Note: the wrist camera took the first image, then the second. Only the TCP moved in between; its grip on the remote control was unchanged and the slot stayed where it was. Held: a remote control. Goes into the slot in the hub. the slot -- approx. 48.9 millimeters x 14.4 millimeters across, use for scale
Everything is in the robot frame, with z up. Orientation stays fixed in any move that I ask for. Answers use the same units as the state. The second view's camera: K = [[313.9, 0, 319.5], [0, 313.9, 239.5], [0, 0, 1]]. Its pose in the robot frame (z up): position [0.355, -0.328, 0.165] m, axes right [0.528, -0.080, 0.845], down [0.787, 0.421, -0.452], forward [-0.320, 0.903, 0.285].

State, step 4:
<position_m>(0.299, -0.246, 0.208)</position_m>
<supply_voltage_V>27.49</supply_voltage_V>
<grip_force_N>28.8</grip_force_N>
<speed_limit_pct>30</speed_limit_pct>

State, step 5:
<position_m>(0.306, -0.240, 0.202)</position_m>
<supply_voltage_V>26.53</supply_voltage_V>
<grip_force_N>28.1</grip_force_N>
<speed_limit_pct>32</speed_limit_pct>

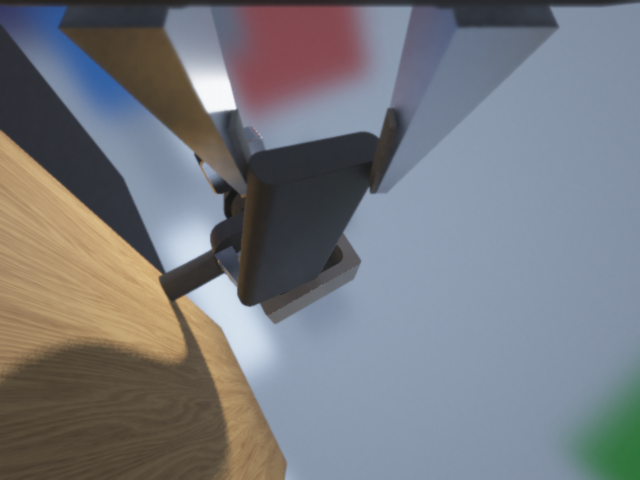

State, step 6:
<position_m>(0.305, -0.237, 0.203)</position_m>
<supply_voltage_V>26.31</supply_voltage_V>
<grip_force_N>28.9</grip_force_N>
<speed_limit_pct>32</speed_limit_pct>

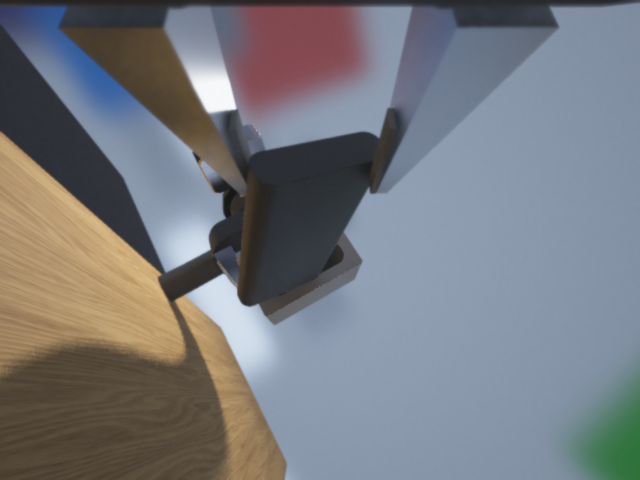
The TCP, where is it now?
(0.305, -0.237, 0.203)

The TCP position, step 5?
(0.306, -0.240, 0.202)

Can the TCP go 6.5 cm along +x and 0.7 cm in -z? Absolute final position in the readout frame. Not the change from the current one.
(0.370, -0.237, 0.196)

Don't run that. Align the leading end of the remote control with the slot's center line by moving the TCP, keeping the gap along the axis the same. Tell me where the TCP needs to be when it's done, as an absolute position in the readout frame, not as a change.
(0.303, -0.238, 0.220)
